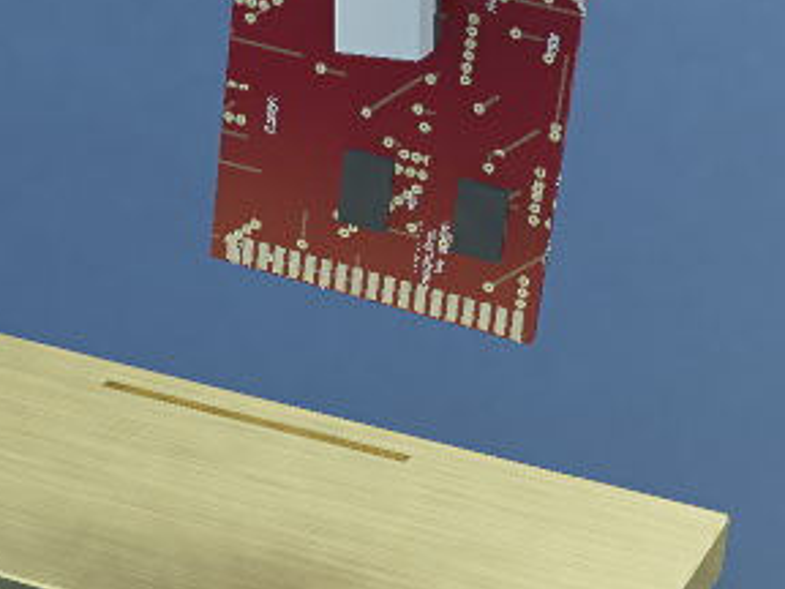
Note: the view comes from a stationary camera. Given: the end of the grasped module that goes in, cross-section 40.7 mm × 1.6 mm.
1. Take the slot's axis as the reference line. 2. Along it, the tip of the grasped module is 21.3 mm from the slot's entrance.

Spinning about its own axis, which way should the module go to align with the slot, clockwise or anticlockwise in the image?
It should go clockwise.
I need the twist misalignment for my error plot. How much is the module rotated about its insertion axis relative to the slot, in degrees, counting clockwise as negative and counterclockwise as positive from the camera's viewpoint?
2°
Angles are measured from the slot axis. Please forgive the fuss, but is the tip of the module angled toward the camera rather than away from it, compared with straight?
No
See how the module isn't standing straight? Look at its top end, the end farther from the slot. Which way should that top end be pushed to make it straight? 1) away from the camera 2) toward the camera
1
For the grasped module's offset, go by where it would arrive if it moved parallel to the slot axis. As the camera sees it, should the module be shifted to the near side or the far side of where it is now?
the far side
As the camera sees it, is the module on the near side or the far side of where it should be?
the near side
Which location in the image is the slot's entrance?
(253, 420)
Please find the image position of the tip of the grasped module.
(370, 298)
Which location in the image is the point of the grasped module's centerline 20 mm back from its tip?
(387, 149)
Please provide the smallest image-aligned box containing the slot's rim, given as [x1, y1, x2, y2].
[99, 379, 411, 462]
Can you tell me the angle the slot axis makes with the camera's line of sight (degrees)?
66°
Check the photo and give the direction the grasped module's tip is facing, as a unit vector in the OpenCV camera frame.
[-0.09, 0.87, 0.48]
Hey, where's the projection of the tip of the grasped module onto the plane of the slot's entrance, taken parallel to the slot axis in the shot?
(352, 460)
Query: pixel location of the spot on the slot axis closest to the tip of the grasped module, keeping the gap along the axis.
(268, 260)
